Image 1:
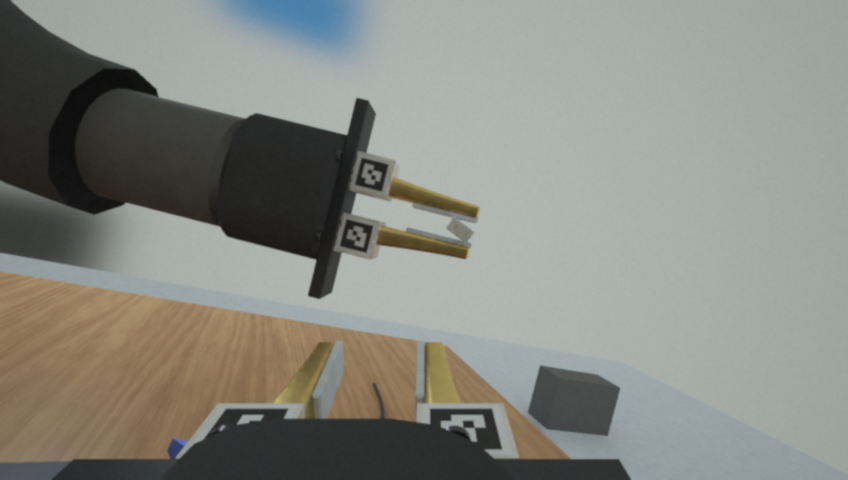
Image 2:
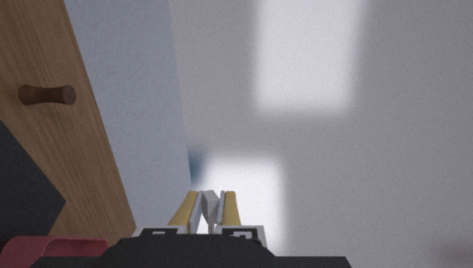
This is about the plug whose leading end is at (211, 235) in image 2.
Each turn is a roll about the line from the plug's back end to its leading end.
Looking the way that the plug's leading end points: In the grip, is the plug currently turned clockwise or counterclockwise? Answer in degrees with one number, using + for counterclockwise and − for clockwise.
22.0

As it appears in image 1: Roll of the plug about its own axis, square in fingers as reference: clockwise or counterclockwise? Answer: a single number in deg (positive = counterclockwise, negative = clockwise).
-22.0

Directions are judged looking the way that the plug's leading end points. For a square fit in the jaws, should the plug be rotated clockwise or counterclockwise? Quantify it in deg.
clockwise, 22.0 deg

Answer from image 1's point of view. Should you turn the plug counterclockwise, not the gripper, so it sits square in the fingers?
yes
